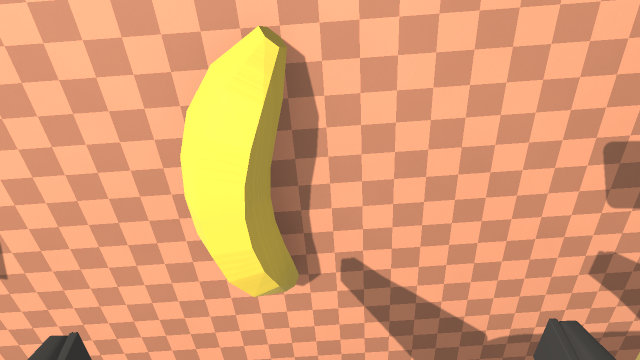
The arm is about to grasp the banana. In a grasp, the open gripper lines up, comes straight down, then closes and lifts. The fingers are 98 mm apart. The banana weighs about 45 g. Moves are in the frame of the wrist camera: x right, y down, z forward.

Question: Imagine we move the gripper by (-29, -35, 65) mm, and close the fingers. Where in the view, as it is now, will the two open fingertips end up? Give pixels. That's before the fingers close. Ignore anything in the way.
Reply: (96, 185) and (372, 179)

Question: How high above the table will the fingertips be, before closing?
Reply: 7 mm

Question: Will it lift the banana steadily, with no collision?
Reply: Yes.

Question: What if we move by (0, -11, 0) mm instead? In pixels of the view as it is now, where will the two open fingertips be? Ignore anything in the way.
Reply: (89, 301) and (539, 288)

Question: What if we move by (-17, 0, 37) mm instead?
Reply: (93, 304) and (423, 295)

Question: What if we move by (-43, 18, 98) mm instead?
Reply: (101, 309) and (331, 302)

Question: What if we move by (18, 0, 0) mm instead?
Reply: (170, 350) and (619, 337)

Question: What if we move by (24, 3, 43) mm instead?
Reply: (236, 309) and (552, 301)

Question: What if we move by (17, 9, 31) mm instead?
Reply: (202, 342) and (546, 332)

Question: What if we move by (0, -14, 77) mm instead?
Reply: (189, 239) and (445, 232)
